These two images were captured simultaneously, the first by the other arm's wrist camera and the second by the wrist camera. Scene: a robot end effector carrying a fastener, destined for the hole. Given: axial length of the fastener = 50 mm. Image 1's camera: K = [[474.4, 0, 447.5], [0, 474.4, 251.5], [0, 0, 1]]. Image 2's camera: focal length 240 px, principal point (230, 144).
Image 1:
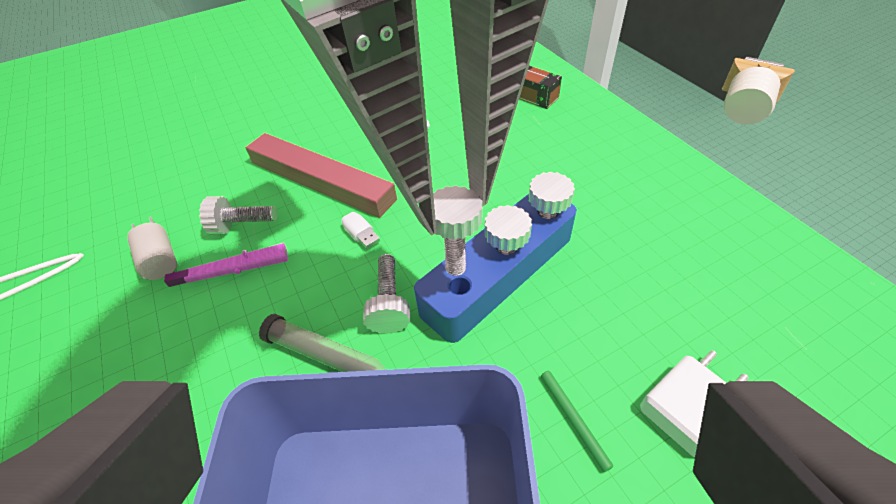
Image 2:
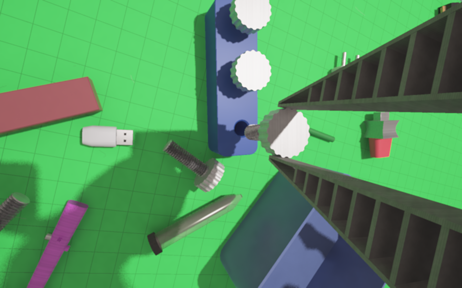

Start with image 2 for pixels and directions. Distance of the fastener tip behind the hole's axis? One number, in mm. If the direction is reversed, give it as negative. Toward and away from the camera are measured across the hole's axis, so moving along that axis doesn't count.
-0.1

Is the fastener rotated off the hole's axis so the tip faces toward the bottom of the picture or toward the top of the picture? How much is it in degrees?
2.5 degrees down

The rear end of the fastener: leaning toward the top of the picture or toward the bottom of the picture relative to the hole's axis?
Up
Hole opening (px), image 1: (459, 284)
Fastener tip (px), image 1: (455, 268)
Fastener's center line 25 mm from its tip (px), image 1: (454, 238)
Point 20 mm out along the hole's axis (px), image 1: (458, 264)
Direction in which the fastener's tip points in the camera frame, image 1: [0.03, 0.67, 0.74]
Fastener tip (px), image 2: (251, 132)
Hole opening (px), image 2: (242, 128)
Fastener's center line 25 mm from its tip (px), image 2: (267, 132)
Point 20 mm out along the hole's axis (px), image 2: (252, 129)
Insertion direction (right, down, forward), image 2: [-0.36, -0.10, 0.93]
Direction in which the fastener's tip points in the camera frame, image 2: [-0.35, -0.05, 0.93]
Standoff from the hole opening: 18.2 mm
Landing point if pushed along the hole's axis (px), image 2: (241, 131)
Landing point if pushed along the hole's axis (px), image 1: (456, 286)
